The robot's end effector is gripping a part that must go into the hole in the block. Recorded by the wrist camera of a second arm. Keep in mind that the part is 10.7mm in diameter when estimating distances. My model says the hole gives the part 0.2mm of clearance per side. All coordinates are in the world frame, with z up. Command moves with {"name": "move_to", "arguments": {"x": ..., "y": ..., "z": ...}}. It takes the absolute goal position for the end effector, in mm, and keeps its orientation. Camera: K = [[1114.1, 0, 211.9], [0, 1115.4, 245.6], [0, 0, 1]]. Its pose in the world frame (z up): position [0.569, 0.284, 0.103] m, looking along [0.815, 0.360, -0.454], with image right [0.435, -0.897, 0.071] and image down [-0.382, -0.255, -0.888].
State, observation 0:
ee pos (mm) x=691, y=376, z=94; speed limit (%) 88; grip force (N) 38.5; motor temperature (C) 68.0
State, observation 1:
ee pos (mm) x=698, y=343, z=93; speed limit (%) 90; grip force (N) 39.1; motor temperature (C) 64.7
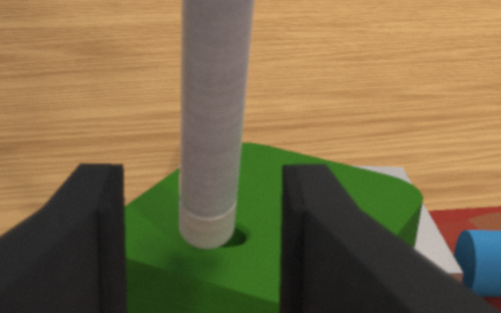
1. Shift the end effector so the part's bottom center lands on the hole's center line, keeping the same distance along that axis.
{"name": "move_to", "arguments": {"x": 707, "y": 344, "z": 93}}

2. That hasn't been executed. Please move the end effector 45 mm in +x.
{"name": "move_to", "arguments": {"x": 743, "y": 343, "z": 93}}

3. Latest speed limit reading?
90%
